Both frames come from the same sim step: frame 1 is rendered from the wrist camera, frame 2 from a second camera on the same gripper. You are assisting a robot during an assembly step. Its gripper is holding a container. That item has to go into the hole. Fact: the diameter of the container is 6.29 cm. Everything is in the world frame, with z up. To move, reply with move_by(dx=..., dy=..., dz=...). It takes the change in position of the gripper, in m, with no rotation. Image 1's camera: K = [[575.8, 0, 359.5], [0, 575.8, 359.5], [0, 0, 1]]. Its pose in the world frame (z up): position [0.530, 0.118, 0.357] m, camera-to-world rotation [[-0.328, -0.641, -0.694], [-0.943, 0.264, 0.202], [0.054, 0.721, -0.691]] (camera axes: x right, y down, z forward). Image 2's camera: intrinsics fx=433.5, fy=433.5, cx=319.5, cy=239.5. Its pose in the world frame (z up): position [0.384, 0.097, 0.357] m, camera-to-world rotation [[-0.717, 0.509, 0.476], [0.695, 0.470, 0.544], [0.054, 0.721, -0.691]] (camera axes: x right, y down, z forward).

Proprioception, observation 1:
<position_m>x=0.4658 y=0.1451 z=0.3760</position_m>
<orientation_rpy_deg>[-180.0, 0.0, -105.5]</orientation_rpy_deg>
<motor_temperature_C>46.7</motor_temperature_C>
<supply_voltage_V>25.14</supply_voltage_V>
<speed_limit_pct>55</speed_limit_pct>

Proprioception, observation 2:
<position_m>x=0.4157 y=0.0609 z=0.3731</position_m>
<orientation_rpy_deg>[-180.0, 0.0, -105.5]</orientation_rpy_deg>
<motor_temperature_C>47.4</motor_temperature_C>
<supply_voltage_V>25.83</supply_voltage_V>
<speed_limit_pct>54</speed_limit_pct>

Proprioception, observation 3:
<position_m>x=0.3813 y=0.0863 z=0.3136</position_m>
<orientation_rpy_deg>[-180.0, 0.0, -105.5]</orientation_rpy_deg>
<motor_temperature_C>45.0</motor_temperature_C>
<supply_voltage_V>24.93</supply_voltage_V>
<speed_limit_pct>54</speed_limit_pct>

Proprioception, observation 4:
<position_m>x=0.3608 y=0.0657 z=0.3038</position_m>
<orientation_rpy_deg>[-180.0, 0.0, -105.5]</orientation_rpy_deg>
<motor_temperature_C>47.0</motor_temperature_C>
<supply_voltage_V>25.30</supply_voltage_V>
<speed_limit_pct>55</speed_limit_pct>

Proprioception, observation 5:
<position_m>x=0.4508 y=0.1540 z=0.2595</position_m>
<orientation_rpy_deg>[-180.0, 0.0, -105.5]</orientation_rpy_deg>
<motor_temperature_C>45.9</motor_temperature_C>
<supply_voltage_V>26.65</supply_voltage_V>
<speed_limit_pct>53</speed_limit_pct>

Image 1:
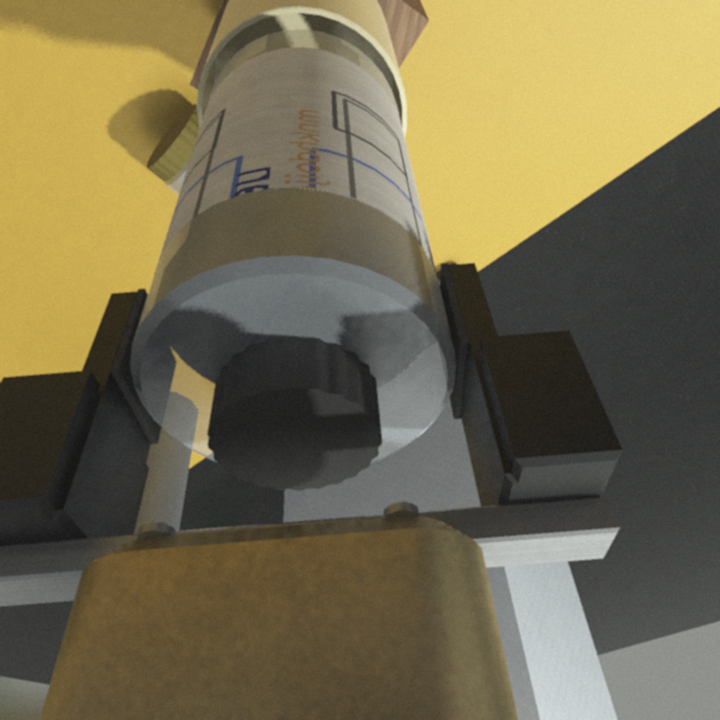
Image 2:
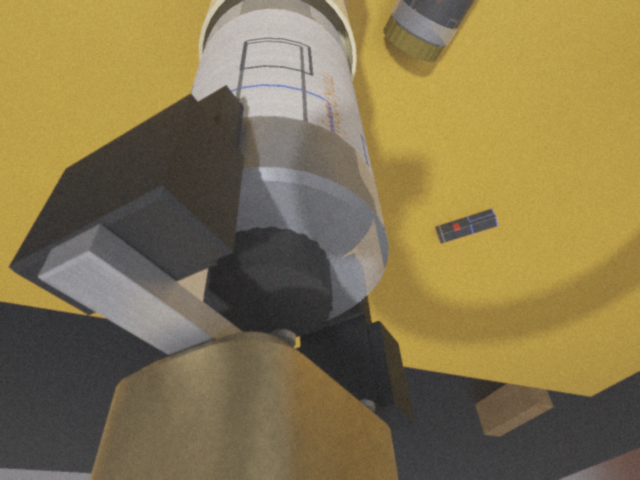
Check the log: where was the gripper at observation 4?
x=0.3608 y=0.0657 z=0.3038
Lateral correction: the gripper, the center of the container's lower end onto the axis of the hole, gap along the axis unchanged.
move_by(dx=-0.0004, dy=0.0006, dz=0.0000)
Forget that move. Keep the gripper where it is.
move_by(dx=0.0000, dy=0.0000, dz=0.0000)
